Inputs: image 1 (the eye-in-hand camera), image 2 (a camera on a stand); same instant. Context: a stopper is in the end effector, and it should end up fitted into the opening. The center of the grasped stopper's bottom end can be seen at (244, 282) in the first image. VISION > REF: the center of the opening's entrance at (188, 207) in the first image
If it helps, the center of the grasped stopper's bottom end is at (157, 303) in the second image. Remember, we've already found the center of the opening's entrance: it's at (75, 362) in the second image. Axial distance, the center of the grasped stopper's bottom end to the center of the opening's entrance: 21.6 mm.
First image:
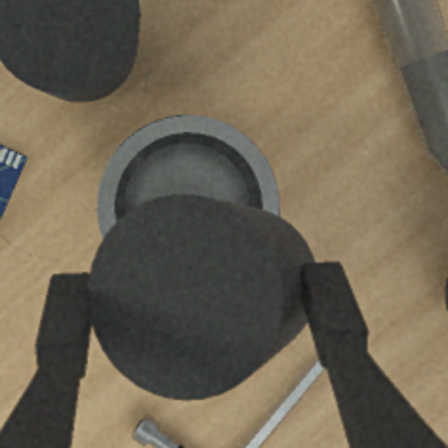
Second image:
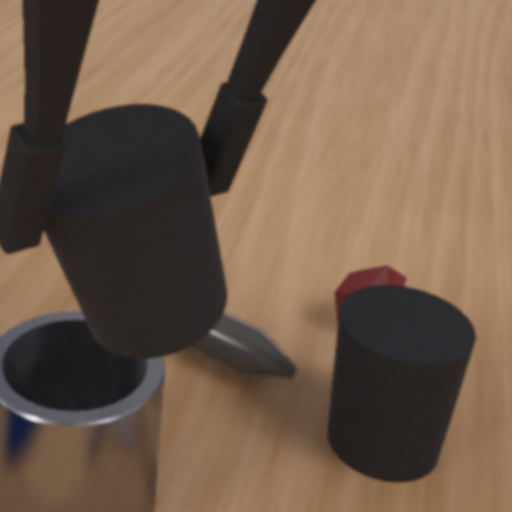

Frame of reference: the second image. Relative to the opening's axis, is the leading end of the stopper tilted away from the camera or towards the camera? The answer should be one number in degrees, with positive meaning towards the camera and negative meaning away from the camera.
-10
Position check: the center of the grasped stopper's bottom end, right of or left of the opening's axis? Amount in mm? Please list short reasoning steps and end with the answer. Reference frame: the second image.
Leading end at (157, 303), opening at (75, 362)
Gap along the axis ≈ 21.6 mm
Pushed straight in, it lands at (152, 385)
Its miss has a component of 77.5 px right
Scale that way ≈ 4.46 px/mm
Offset = 77.5 / 4.46 = 17.4 mm
Answer: Right, 17.4 mm
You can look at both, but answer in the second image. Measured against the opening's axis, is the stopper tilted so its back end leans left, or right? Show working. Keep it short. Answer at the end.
Leading end at (157, 303)
30 mm back along its center line: (122, 194)
If it were straight, that would be at (166, 177)
The difference has a component of 43.2 px left
At about 5.1 px/mm, that's 43.2 / 5.1 = 8.5 mm
Its back end leans asin(8.5 / 30) = 16° that way, so its leading end points right
Answer: Left
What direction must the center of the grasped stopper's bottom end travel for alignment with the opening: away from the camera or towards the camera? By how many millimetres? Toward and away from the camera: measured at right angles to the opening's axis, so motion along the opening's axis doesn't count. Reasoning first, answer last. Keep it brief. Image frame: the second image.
Leading end at (157, 303), opening at (75, 362)
Gap along the axis ≈ 21.6 mm
Pushed straight in, it lands at (152, 385)
Its miss has a component of 20.3 px towards the camera
Scale that way ≈ 2.85 px/mm
Offset = 20.3 / 2.85 = 7.1 mm
Answer: Away, 7.1 mm
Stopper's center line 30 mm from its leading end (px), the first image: (199, 293)
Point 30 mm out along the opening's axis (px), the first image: (190, 207)
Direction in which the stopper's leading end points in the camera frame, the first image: [0.32, -0.04, 0.95]
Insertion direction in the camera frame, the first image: [-0.01, -0.05, 1.00]
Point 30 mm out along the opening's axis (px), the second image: (78, 248)
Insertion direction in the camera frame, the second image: [-0.06, 0.91, 0.41]
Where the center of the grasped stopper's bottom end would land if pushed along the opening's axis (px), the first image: (238, 275)
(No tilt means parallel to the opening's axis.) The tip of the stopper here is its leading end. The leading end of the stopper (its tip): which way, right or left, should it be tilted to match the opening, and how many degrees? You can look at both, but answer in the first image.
Left, 19°
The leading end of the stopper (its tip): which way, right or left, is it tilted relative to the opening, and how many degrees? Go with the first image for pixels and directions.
Right, 19°
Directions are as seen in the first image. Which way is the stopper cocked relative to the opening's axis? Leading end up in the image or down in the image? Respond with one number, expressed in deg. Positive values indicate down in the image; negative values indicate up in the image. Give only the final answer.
0
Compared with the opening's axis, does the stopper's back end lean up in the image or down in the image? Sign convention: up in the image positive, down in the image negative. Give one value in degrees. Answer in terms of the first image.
0
